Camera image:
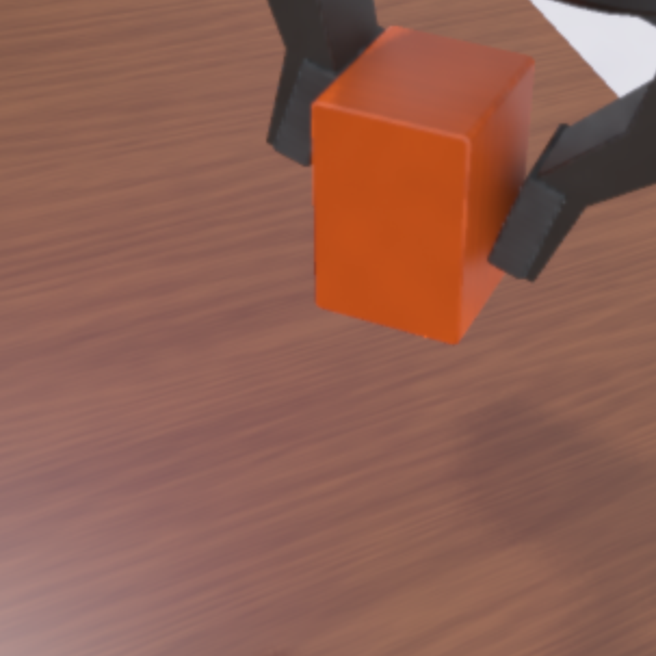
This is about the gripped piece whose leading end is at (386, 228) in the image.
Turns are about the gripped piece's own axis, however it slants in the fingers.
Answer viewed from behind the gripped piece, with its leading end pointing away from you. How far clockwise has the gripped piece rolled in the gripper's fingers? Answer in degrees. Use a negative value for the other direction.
18
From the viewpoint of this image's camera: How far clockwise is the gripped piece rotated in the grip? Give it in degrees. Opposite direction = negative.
-18
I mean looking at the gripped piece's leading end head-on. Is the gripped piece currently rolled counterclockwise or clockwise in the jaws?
Counterclockwise
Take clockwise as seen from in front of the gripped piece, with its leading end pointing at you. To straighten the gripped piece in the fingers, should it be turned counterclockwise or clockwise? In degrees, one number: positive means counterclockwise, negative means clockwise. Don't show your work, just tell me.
-18
